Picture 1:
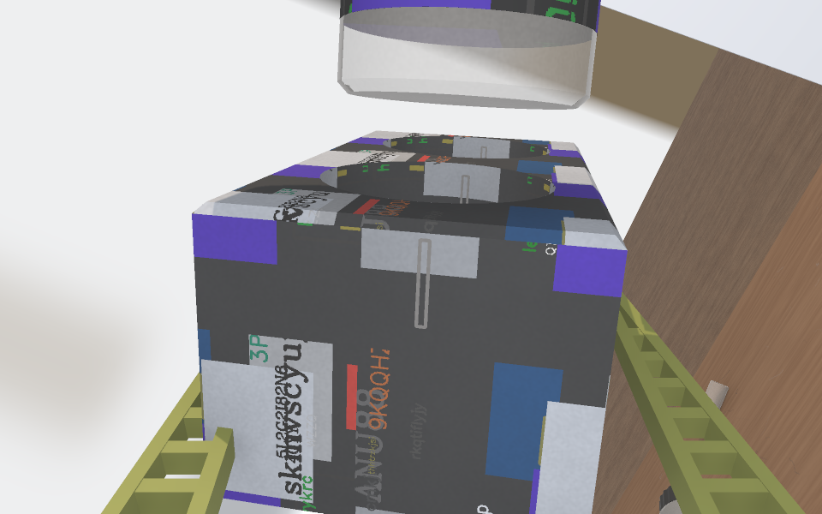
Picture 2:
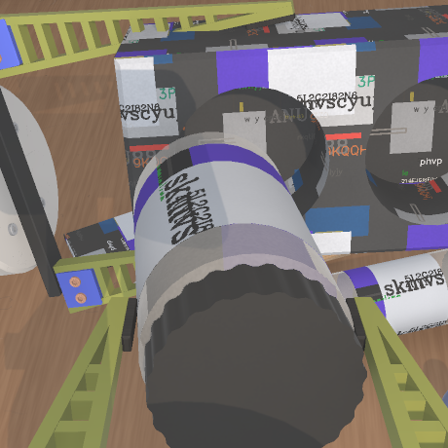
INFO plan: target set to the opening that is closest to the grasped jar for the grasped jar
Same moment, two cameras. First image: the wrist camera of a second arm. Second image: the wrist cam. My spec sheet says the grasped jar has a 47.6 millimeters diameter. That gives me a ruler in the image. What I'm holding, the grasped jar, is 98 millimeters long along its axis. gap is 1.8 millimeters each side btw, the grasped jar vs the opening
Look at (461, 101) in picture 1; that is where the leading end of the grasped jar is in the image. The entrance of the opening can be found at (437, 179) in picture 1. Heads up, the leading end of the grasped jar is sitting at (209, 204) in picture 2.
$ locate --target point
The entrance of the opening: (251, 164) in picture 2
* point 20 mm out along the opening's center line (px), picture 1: (442, 85)
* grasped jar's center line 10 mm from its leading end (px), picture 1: (465, 47)
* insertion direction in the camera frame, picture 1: [-0.04, 0.96, 0.28]
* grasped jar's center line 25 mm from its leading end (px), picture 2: (218, 237)
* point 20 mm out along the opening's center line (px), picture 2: (254, 186)
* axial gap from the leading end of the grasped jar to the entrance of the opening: 17.8 mm
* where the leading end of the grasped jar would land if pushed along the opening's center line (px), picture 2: (209, 183)
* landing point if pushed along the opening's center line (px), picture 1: (455, 192)
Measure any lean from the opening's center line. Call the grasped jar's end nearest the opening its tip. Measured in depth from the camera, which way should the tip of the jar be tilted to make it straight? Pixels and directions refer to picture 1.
Away from the camera
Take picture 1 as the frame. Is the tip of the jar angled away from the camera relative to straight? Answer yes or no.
no
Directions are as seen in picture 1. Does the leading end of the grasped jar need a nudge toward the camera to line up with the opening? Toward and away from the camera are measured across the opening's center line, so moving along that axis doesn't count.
no
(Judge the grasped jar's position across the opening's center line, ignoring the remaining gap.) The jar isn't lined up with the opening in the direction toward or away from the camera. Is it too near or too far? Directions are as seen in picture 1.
Too near
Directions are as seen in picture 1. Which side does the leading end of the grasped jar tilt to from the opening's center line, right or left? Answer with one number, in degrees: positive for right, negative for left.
-1
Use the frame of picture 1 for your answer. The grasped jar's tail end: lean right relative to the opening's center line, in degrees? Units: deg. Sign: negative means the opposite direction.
+1
